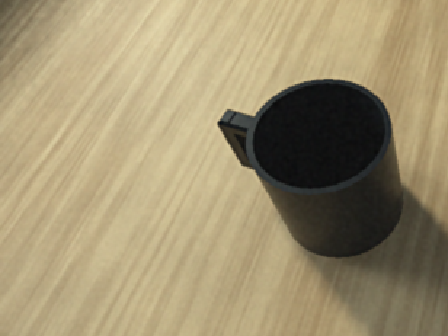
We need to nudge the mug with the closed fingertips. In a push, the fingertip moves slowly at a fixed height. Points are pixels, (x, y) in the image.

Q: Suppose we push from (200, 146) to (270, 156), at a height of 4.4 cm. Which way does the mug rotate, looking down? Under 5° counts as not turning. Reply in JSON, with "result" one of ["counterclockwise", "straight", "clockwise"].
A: {"result": "straight"}
